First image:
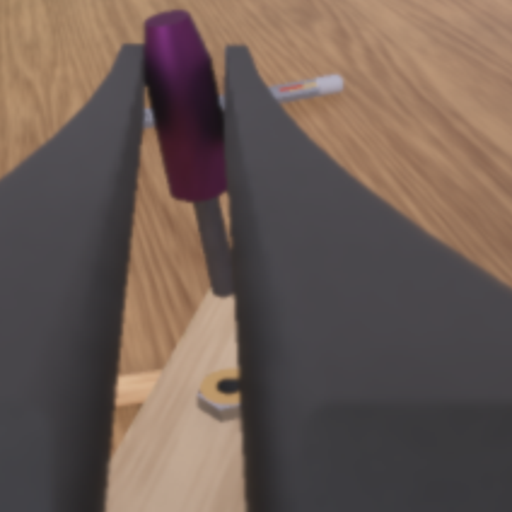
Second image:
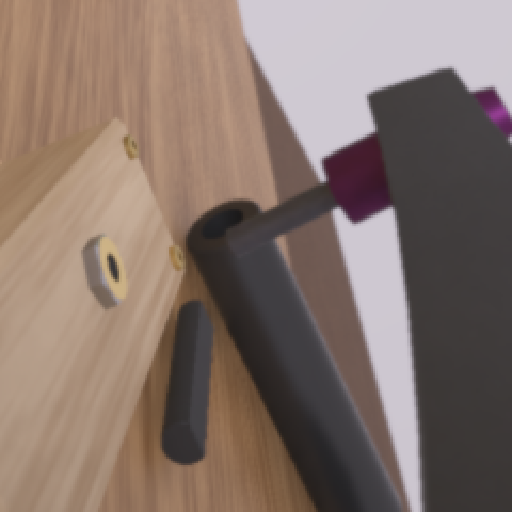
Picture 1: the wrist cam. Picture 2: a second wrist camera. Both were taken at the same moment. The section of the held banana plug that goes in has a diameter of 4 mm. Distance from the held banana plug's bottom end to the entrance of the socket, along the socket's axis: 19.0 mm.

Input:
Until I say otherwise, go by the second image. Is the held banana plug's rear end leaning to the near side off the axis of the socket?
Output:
Yes
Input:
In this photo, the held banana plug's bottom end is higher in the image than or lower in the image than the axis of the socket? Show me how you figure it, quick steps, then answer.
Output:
Tip at (229, 244), socket at (113, 267)
Gap along the axis ≈ 19.0 mm
Pushed straight in, it lands at (111, 289)
Its miss has a component of 19.9 px toward the bottom of the picture
Scale that way ≈ 7.2 px/mm
Offset = 19.9 / 7.2 = 2.8 mm
=> Lower
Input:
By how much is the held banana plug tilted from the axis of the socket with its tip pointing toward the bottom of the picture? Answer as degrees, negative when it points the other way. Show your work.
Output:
Tip at (229, 244)
30 mm back along its center line: (415, 152)
If it were straight, that would be at (425, 170)
The difference has a component of 20.3 px toward the top of the picture
At about 7.7 px/mm, that's 20.3 / 7.7 = 2.6 mm
Its rear end leans asin(2.6 / 30) = 5° that way, so its tip points toward the bottom of the picture
=> 5
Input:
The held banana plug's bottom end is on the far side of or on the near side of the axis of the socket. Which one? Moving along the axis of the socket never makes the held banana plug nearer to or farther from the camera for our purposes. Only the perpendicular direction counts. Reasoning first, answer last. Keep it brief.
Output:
The second image: tip at (229, 244), socket at (113, 267)
The first image: tip at (225, 292), socket at (229, 386)
Let g be the gap along the axis, d the offset away from the second image's camera, and s the offset downward in the second image
s ≈ 2.8 mm
In the second image it looks 16.7 mm out along the axis: 0.94 g + 0.33 d = 16.7
In the first image it looks 0.3 mm across the axis (right is positive): 0.57 d + 0.82 s = 0.3
Solving: g = 19.0 mm, d = -3.5 mm
=> Near side
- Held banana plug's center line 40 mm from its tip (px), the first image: (172, 43)
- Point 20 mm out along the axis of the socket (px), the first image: (222, 271)
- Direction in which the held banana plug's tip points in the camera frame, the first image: [0.18, 0.94, 0.28]
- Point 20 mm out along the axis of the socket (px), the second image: (234, 221)
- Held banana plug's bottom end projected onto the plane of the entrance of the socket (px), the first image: (232, 403)
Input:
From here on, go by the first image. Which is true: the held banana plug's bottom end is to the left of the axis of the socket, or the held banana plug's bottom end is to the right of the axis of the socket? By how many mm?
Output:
Right, 0.3 mm
